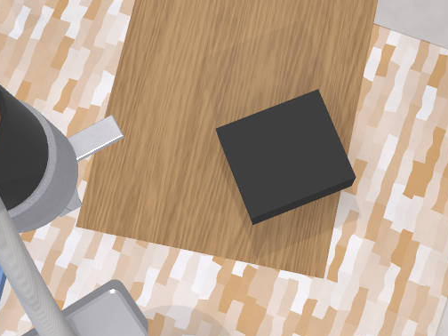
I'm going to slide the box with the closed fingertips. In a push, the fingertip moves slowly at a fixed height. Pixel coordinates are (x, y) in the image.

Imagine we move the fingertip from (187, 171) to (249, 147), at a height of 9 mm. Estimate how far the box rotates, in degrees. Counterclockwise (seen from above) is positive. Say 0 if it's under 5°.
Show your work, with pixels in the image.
In the image, it goes mostly right.
The center of mass is at (285, 158).
The push's line passes above the center of mass.
Pushing right, above the center of mass, turns it clockwise.
Answer: -15
